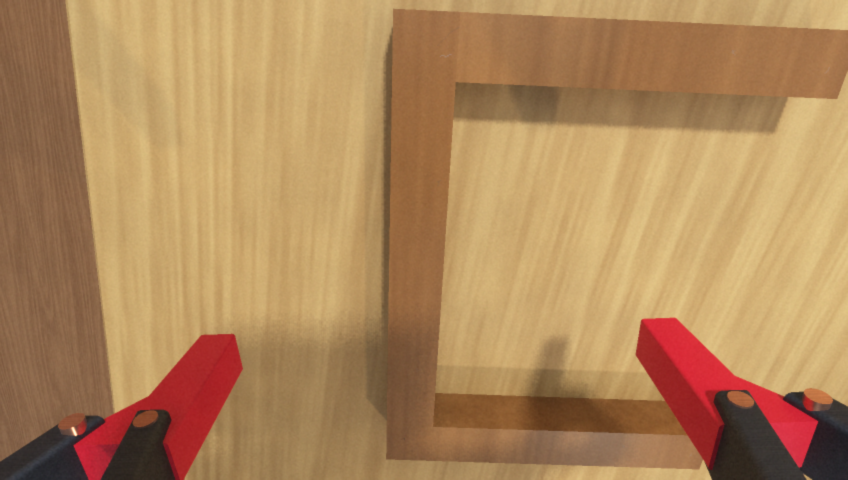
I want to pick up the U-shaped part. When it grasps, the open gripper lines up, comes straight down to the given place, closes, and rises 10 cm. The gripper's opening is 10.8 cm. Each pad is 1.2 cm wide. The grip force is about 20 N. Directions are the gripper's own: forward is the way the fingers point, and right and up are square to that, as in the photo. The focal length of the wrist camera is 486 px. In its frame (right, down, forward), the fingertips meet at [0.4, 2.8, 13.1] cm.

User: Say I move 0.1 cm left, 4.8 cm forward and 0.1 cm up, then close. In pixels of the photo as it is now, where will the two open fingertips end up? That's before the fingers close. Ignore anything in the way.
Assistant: [282, 268] and [582, 257]

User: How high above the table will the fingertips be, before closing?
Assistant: 0.8 cm

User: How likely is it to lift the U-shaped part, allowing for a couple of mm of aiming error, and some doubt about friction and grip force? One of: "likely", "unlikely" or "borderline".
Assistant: borderline

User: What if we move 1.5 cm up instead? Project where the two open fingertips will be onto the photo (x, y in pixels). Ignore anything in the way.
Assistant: [227, 303] and [646, 287]

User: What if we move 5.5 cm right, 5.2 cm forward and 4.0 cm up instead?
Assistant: [432, 153] and [758, 139]

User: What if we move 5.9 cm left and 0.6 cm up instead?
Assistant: [16, 340] and [416, 326]

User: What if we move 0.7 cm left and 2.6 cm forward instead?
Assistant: [246, 304] and [584, 291]

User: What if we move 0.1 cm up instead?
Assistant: [238, 349] and [638, 335]
